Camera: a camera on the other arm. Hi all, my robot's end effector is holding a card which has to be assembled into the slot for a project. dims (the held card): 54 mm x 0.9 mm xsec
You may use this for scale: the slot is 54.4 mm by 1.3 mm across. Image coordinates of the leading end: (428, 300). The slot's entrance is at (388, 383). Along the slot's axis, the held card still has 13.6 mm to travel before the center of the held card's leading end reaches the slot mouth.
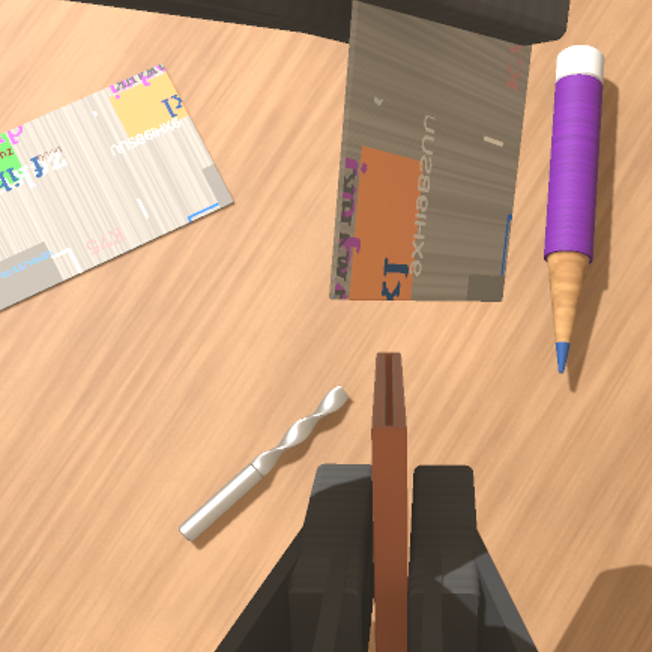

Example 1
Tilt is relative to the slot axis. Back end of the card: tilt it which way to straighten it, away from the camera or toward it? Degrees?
Toward the camera, 4.1°
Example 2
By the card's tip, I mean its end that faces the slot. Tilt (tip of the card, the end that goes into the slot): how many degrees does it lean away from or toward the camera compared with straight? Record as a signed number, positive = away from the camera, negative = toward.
-4.1°
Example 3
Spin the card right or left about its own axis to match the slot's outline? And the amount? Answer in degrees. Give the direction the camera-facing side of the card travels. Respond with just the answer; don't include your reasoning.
32.2° right
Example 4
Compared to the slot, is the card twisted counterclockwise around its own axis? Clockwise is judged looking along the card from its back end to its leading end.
No
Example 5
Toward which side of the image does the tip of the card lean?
Left
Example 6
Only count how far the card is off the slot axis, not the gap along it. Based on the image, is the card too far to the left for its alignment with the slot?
No
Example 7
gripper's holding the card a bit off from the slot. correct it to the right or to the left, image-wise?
to the left
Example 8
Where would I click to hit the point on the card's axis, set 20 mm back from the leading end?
(441, 172)
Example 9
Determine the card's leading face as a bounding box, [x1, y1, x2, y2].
[334, 299, 499, 301]
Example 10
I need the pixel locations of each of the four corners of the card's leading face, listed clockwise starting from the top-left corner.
(334, 299), (494, 301), (499, 301), (340, 300)
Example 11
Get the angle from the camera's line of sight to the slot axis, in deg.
77.9
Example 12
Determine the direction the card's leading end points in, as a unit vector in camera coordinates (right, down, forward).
[-0.11, 0.97, 0.20]
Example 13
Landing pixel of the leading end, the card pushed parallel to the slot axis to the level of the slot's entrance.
(428, 383)
